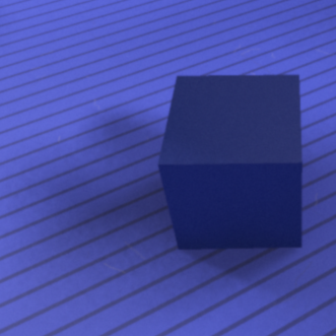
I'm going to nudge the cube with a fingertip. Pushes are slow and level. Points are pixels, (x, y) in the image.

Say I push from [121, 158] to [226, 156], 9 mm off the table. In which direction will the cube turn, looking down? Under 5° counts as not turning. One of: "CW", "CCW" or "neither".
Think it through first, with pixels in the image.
In the image, it goes mostly right.
The center of mass is at [239, 161]. Projected to the push's height, it's at [241, 184].
The push's line passes above the center of mass.
Pushing right, above the center of mass, turns it clockwise.
Answer: CW
